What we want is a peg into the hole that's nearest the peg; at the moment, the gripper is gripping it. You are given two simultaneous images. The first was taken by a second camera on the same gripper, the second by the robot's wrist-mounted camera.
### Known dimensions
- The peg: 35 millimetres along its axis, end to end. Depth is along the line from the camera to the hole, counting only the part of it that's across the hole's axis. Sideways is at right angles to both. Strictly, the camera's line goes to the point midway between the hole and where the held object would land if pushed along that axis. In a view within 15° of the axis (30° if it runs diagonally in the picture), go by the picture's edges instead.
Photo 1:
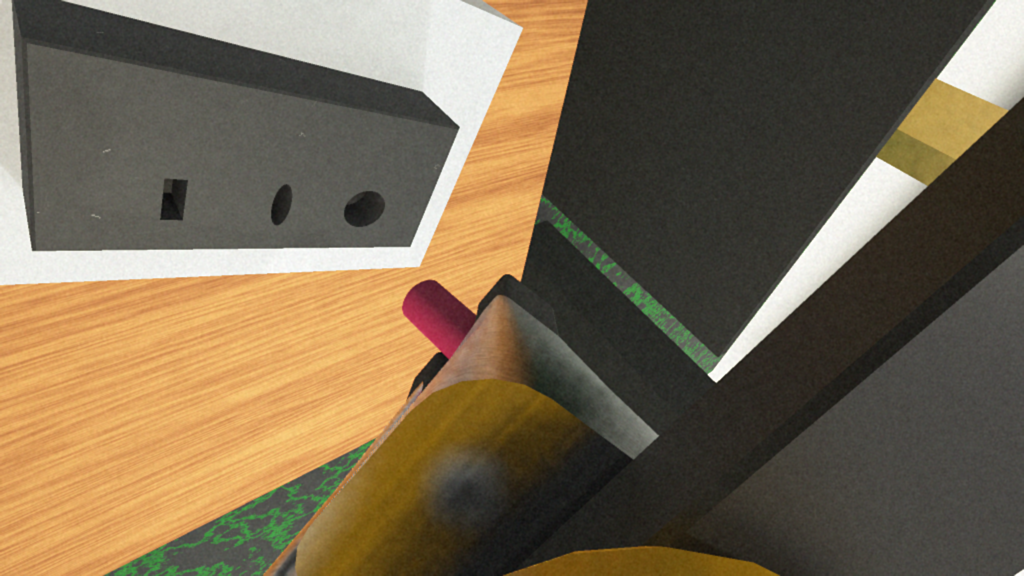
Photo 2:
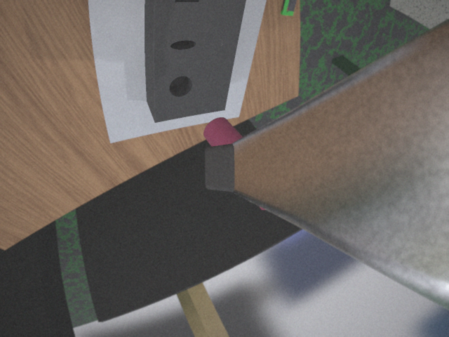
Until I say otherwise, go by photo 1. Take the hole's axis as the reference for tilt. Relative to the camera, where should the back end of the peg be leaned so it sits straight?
Away from the camera

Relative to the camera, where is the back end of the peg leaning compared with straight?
Toward the camera

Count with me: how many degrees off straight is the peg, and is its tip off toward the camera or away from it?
4.3 degrees, away from the camera.

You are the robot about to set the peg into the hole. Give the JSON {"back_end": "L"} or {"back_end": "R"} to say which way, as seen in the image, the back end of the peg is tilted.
{"back_end": "R"}

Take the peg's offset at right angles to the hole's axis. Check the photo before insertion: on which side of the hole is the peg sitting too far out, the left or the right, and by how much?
The left, 2 mm

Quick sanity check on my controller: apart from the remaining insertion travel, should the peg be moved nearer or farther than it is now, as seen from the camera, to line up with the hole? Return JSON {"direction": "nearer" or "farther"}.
{"direction": "farther"}
